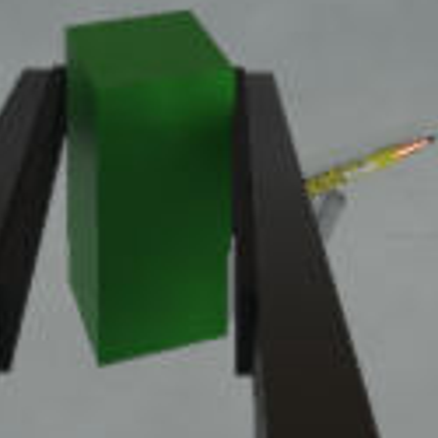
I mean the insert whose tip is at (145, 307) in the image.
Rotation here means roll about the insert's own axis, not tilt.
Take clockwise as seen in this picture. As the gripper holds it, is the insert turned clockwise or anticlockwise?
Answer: Anticlockwise

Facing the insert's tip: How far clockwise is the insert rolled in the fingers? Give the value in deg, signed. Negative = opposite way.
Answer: 20

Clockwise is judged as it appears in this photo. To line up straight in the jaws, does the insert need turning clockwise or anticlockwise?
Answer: Clockwise
